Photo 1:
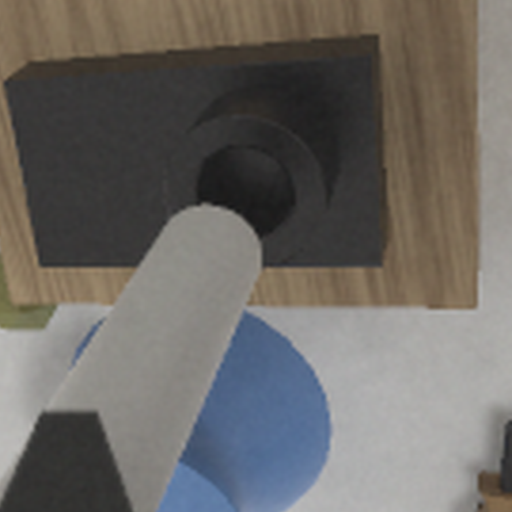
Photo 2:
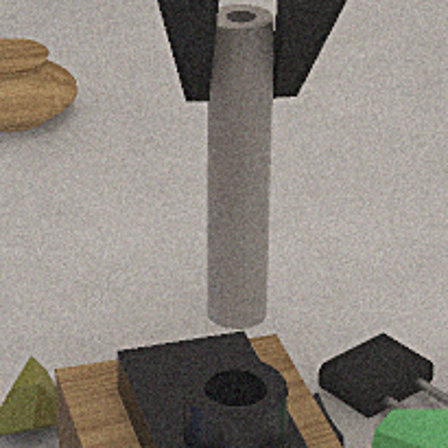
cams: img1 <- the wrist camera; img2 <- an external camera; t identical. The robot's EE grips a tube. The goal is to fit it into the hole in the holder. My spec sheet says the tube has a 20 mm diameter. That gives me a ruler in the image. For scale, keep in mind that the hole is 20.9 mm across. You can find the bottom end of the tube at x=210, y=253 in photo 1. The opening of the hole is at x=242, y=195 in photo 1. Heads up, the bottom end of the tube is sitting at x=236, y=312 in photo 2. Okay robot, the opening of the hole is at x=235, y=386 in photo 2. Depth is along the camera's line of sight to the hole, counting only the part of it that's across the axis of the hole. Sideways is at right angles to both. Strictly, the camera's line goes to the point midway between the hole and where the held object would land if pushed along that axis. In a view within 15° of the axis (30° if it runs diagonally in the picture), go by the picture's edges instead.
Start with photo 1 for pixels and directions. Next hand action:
It's lined up and straight, so slide it straight in.
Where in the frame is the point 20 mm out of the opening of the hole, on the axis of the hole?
x=221, y=233
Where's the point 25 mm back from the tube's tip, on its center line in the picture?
x=176, y=316
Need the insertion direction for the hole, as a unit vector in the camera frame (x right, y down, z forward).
[0.33, -0.43, 0.84]
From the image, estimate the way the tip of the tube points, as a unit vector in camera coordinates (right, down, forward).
[0.32, -0.44, 0.84]
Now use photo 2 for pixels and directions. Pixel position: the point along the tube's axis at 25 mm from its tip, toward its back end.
x=237, y=246
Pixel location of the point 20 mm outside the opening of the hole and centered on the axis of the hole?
x=236, y=336
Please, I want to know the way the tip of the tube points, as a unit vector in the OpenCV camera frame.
[0.01, 0.87, 0.49]
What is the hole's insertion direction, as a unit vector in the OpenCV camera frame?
[0.01, 0.88, 0.48]
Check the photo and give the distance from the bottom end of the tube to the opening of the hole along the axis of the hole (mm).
29.6
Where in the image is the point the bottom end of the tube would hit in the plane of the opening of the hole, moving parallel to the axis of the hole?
x=235, y=386
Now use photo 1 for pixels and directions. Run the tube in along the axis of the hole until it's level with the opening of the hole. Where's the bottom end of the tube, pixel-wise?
x=242, y=195
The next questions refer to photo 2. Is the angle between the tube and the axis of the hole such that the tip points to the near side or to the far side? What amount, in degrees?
0.4 deg to the far side
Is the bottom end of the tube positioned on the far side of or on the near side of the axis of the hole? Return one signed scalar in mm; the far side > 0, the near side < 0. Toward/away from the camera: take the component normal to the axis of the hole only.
0.0
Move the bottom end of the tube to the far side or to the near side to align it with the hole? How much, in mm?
0.0 mm
